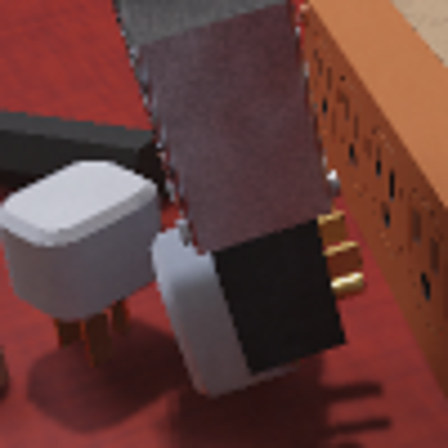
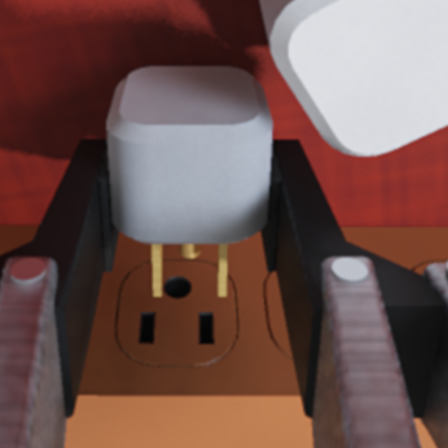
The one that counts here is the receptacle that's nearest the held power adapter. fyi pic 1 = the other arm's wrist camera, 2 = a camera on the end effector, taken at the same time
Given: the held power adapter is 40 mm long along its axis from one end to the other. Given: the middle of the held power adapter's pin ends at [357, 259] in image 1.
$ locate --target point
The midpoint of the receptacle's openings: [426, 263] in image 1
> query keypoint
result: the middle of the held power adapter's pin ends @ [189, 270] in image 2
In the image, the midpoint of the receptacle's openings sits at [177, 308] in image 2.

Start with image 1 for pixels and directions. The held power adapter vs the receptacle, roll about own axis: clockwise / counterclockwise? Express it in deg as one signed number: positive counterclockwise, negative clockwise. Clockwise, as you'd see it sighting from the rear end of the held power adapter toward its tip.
0
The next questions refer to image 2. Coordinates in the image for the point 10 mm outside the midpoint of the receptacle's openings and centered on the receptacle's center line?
[176, 276]
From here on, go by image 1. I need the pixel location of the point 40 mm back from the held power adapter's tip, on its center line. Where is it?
[174, 319]
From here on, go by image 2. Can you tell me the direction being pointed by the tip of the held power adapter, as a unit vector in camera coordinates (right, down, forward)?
[0.00, 0.92, 0.39]
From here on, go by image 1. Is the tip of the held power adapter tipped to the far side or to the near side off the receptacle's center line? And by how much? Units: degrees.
near side, 5°
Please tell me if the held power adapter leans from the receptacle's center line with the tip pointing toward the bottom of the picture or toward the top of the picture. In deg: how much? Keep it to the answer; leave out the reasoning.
up, 8°
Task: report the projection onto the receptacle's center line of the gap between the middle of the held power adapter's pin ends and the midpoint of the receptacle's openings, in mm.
14 mm
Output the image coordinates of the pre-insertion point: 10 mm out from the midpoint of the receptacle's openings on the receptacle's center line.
[380, 270]
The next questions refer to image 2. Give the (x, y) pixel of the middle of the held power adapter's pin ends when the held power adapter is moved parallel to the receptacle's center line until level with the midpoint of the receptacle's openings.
[189, 315]
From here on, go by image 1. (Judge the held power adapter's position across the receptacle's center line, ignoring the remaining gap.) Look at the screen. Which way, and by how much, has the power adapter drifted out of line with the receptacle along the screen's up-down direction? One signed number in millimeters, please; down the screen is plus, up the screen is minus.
-3 mm
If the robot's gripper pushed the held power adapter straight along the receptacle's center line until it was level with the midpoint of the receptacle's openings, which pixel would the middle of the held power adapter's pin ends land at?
[422, 249]
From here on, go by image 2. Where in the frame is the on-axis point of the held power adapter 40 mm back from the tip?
[189, 93]
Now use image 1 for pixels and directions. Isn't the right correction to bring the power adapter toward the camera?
Yes
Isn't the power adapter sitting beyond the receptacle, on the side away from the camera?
Yes
